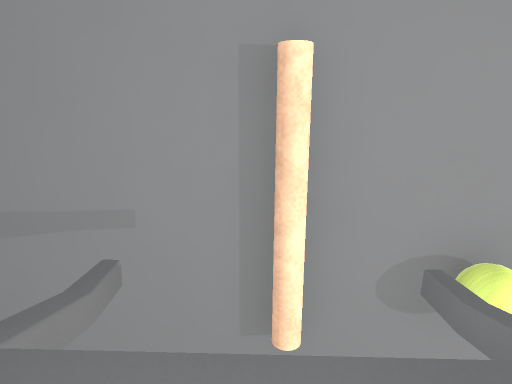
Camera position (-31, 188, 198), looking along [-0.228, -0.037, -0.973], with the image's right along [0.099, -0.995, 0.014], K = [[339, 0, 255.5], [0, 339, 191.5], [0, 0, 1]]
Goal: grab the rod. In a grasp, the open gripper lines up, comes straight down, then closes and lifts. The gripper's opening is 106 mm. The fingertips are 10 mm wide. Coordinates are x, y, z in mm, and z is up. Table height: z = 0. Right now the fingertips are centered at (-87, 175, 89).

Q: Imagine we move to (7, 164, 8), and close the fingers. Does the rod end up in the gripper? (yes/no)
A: yes
